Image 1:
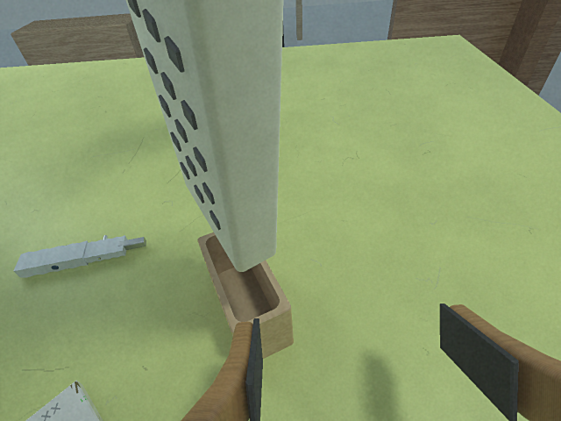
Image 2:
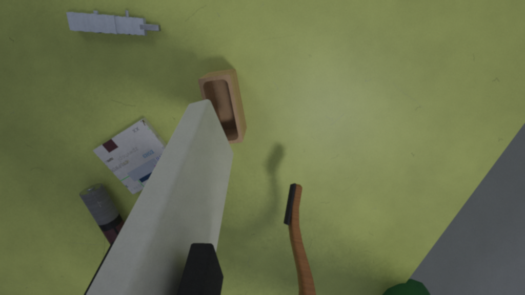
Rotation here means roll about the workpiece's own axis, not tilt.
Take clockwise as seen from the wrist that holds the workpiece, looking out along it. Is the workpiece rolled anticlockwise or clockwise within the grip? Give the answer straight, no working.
Anticlockwise
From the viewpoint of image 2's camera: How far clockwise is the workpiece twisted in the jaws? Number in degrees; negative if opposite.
-13
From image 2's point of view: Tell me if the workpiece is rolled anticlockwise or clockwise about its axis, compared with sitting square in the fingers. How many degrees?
13° anticlockwise
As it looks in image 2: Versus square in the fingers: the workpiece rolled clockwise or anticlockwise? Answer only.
Anticlockwise
